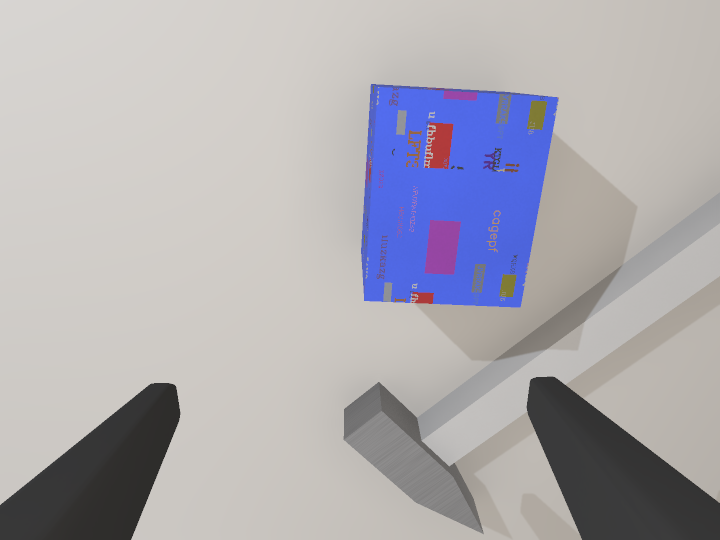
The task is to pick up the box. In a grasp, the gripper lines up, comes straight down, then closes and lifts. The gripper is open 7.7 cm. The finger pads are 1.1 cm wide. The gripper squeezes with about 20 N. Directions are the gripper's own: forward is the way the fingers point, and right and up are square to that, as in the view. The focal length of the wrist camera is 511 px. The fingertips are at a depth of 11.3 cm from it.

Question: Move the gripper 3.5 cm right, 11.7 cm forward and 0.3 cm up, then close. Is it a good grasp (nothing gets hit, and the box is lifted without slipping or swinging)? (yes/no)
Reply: yes

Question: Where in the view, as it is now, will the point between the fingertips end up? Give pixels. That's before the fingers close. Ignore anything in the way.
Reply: [433, 230]
